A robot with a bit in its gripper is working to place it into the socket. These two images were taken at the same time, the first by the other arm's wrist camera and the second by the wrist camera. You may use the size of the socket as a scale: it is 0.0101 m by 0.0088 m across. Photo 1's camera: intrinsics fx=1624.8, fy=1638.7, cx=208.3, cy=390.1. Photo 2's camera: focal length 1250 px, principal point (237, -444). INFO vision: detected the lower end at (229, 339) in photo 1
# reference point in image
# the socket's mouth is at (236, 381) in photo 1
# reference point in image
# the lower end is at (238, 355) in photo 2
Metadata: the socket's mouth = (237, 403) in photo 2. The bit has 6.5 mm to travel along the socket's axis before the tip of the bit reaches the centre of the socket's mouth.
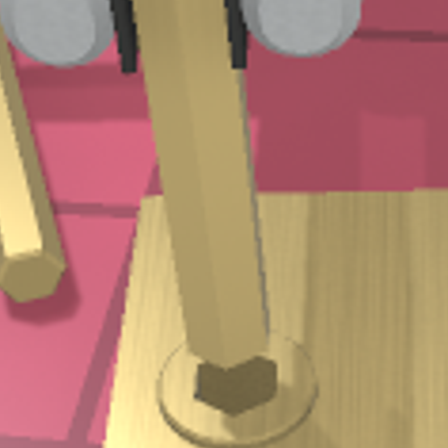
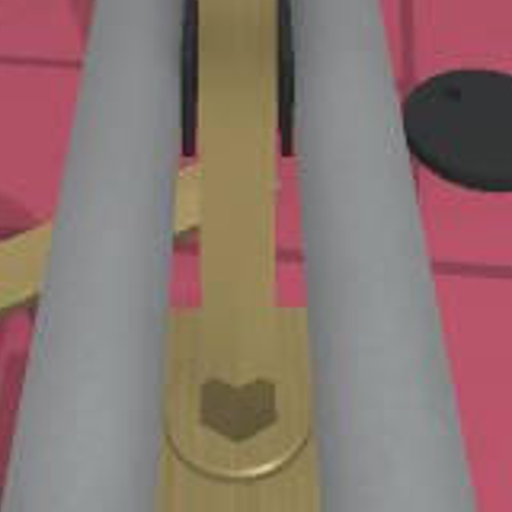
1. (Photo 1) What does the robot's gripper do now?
It's lined up and straight, so slide it straight in.
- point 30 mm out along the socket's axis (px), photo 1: (210, 163)
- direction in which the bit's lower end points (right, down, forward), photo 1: [0.10, 0.67, 0.73]
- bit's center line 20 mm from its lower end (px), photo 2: (237, 207)
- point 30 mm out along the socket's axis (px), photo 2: (234, 180)
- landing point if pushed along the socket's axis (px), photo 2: (238, 402)
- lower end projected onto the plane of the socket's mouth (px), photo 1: (234, 381)
